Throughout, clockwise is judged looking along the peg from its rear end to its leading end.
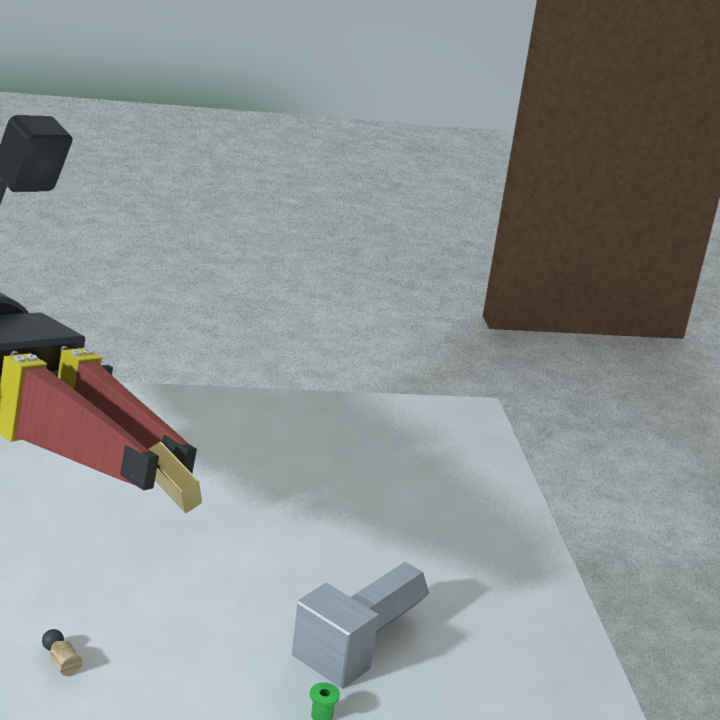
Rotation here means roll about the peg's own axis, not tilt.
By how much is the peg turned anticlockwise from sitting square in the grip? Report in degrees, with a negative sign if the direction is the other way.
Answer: -30
